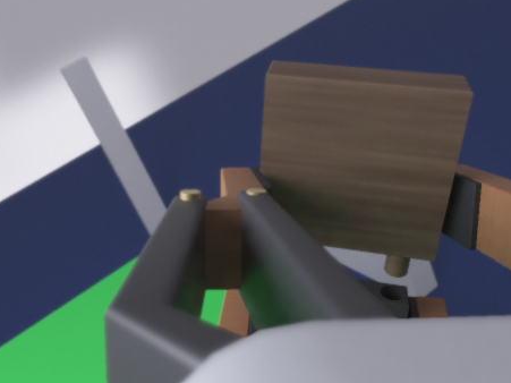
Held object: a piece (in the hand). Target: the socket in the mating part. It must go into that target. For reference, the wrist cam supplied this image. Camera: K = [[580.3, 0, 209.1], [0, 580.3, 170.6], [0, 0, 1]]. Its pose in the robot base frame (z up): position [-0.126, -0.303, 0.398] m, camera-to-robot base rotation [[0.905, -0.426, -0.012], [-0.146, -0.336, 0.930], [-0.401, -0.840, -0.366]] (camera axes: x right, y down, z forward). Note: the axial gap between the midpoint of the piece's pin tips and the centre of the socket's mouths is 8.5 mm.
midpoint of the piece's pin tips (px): (339, 263)
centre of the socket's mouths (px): (336, 284)
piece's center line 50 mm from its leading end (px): (359, 120)
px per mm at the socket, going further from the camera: 1.8
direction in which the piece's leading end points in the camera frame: [-0.02, 0.89, 0.45]
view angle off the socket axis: 53.0°
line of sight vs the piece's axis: 55.2°
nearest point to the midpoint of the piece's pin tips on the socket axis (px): (339, 263)
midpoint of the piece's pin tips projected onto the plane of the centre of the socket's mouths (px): (336, 284)

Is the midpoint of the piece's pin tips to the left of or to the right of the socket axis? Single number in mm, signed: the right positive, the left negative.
-0.1

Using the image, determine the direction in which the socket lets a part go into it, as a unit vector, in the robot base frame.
[-0.40, 0.13, -0.91]

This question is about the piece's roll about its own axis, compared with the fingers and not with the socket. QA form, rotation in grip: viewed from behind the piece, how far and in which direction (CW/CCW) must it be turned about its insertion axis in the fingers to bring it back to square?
16.6° CCW

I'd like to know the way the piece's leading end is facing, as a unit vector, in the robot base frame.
[-0.40, 0.12, -0.91]
